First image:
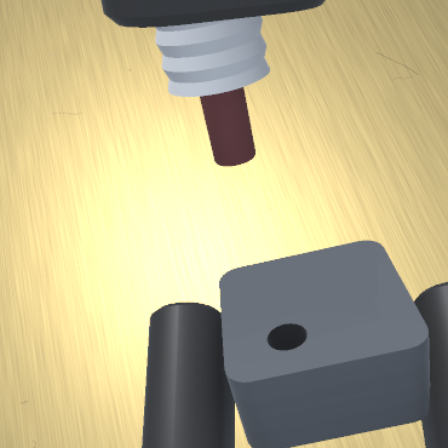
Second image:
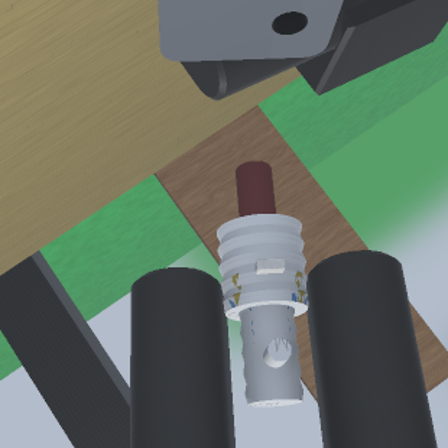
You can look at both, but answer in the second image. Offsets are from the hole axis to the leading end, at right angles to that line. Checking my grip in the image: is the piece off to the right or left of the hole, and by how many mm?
Left, 8.7 mm

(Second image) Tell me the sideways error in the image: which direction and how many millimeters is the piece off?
Left, 8.7 mm

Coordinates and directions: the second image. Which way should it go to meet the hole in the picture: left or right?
Right
